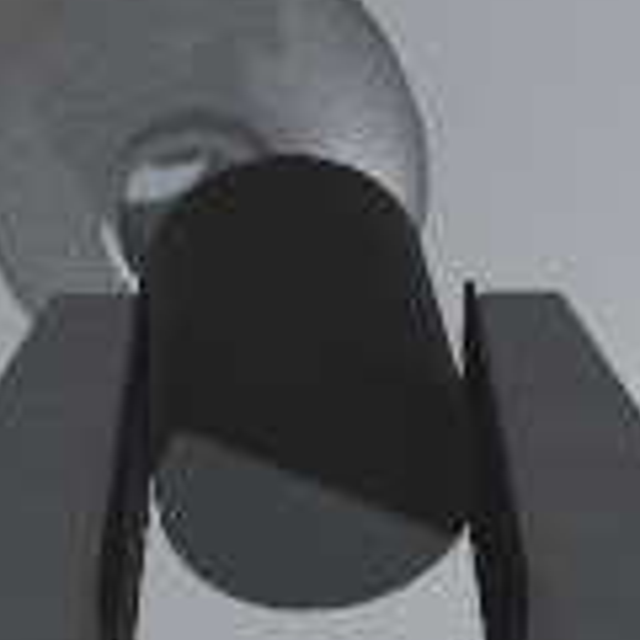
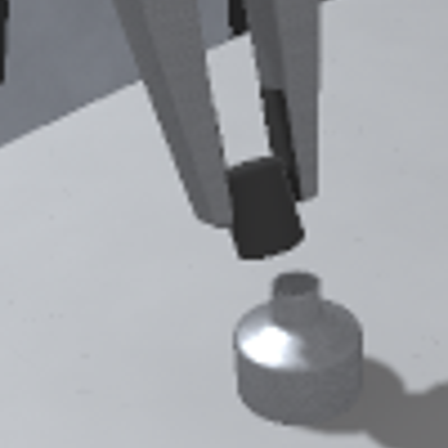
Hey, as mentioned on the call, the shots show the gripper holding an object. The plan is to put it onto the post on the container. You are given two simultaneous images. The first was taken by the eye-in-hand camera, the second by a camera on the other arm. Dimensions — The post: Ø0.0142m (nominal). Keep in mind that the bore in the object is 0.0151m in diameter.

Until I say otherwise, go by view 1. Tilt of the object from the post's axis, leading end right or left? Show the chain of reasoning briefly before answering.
Leading end at (283, 275)
20 mm back along its center line: (315, 458)
If it were straight, that would be at (282, 356)
The difference has a component of 32.9 px right
At about 17.22 px/mm, that's 32.9 / 17.22 = 1.9 mm
Its back end leans asin(1.9 / 20) = 5° that way, so its leading end points left
Final answer: Left
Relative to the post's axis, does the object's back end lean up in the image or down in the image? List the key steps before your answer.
Leading end at (283, 275)
20 mm back along its center line: (315, 458)
If it were straight, that would be at (282, 356)
The difference has a component of 108.6 px down in the image
At about 16.52 px/mm, that's 108.6 / 16.52 = 6.6 mm
Its back end leans asin(6.6 / 20) = 19° that way, so its leading end points up in the image
Final answer: Down
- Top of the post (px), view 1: (193, 225)
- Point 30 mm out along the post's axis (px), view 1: (170, 331)
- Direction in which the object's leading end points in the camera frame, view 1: [-0.11, -0.51, 0.85]
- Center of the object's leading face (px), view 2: (272, 246)
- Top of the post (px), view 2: (295, 283)
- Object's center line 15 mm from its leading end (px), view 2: (255, 195)
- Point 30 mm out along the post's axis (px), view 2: (291, 188)
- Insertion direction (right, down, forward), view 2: [0.02, 0.80, 0.61]
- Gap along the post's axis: 14.1 mm
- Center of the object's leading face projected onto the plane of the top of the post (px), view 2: (274, 290)
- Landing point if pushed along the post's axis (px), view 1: (283, 231)
